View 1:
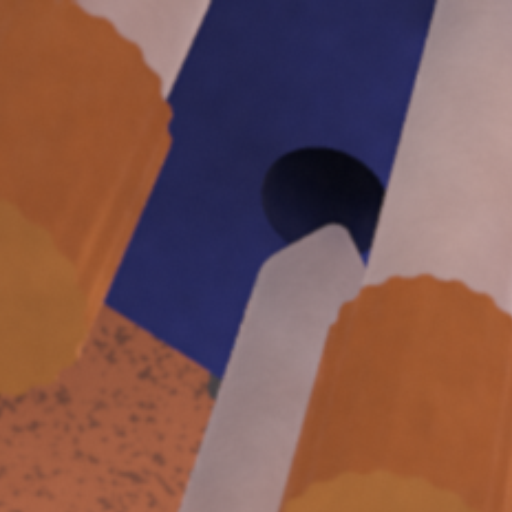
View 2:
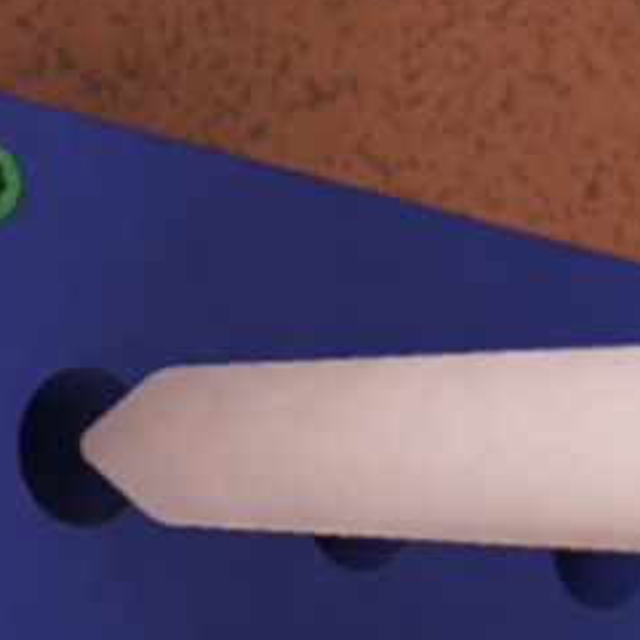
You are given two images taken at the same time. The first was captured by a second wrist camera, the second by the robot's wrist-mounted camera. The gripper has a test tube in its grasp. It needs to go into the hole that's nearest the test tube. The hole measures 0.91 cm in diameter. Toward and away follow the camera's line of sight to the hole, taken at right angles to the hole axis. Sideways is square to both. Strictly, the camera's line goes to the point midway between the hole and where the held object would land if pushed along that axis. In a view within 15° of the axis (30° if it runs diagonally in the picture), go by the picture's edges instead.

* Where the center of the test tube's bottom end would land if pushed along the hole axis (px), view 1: [341, 214]
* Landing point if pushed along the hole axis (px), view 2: [65, 445]
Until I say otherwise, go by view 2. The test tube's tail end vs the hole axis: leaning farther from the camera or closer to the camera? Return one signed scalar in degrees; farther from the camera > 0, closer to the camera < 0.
0
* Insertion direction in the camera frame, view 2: [-0.46, 0.02, 0.89]
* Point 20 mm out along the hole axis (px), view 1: [273, 375]
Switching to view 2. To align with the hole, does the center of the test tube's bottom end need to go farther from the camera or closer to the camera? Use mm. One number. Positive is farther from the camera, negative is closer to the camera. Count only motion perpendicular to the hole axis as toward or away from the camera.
1.3
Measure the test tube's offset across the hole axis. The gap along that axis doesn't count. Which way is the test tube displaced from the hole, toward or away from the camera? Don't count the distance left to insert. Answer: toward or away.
toward
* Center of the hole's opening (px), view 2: [84, 446]
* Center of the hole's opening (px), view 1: [325, 204]
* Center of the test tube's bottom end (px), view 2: [97, 445]
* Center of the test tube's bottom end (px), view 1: [335, 237]
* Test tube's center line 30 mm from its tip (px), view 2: [511, 448]
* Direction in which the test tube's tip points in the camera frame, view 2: [-0.46, 0.02, 0.89]
